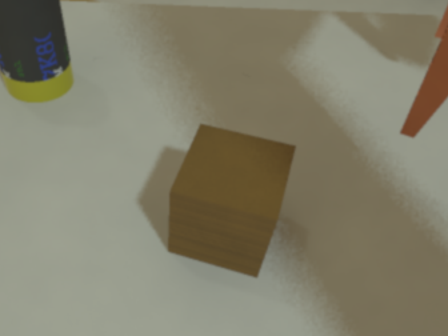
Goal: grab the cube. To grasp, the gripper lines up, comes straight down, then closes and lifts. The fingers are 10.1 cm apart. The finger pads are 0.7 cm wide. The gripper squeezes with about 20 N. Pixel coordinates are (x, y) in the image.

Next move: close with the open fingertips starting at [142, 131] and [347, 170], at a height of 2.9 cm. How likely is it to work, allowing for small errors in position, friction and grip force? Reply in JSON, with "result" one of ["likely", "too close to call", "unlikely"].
{"result": "too close to call"}
